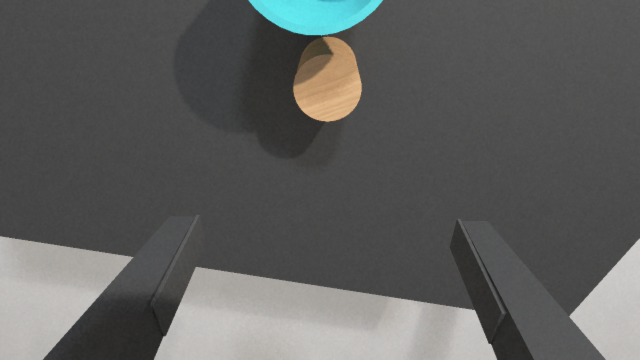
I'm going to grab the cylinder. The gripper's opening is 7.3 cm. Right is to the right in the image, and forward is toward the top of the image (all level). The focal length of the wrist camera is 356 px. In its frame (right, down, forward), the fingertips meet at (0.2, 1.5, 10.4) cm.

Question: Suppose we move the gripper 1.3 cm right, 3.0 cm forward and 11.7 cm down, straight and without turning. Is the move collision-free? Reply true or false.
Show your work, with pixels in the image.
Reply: Path of the gripper's tip: (327, 231) to (353, 40)
Height above the table: 16.2 cm to 4.5 cm
Nothing is in the way.
Answer: true

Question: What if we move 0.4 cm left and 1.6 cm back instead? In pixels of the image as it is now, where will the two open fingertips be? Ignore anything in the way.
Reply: (198, 266) and (428, 271)

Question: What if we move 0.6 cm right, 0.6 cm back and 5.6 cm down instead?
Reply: (259, 156) and (427, 158)
